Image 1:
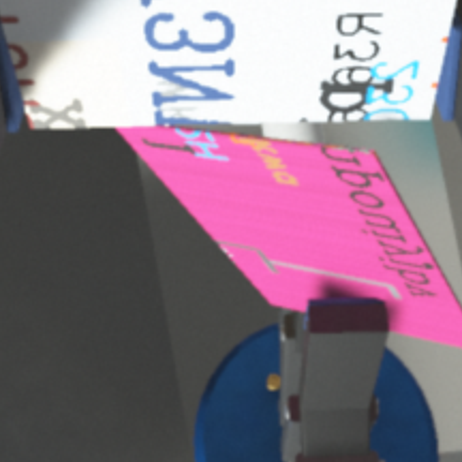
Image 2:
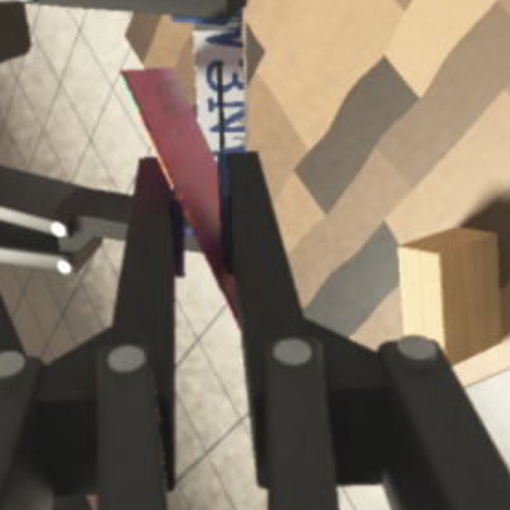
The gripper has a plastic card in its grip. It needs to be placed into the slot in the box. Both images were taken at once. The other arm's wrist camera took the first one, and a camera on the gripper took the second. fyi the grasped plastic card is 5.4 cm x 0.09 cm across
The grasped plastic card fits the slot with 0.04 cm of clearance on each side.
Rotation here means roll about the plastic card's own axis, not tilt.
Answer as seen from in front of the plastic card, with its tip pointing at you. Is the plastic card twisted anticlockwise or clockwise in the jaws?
Clockwise
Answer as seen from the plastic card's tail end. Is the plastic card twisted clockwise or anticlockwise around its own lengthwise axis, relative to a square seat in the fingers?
Anticlockwise
